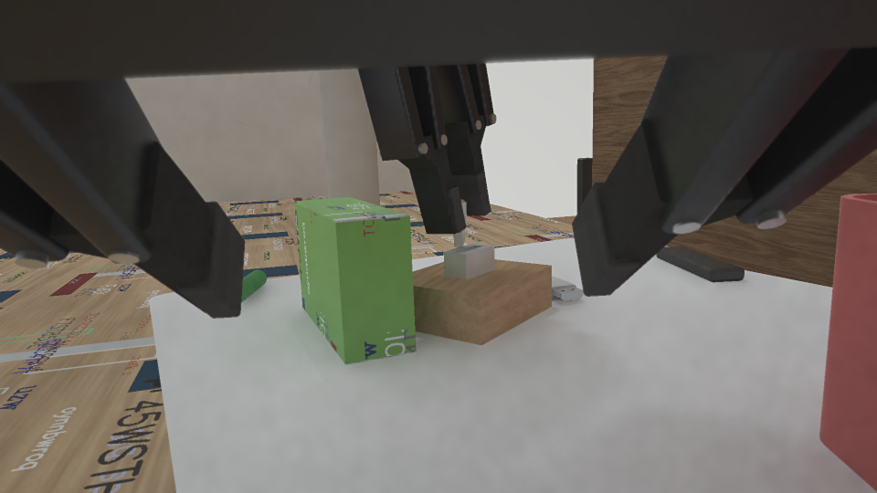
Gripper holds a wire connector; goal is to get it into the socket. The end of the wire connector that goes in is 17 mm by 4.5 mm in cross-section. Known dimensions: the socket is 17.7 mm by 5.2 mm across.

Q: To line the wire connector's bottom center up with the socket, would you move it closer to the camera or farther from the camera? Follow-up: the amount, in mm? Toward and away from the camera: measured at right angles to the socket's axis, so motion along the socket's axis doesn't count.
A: Hard to tell from this view: somewhere between 13.0 mm closer and 2.0 mm closer. I'd look again from closer, or from another side.
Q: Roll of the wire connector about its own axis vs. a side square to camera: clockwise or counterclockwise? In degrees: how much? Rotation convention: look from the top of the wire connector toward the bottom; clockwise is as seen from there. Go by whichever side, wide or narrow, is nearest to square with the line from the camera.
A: Clockwise, 4°
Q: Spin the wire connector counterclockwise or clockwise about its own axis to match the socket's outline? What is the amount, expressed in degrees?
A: Clockwise, 31°
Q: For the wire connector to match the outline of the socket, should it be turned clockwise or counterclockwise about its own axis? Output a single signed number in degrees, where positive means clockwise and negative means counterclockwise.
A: 31
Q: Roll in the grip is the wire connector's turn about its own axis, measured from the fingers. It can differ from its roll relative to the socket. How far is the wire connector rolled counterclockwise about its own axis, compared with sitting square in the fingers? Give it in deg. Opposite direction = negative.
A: 31
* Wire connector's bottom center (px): [459, 243]
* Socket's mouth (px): [469, 248]
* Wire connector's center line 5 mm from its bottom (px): [459, 234]
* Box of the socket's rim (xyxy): [454, 245, 483, 252]
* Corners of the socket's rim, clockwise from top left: [454, 251], [474, 245], [483, 245], [463, 252]
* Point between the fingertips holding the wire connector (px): [459, 221]
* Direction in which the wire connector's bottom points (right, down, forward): [0.04, 0.98, 0.18]
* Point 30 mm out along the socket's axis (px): [467, 187]
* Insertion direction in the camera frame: [0.04, 0.98, 0.18]
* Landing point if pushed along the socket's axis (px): [459, 247]
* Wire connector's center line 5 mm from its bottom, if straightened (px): [459, 234]
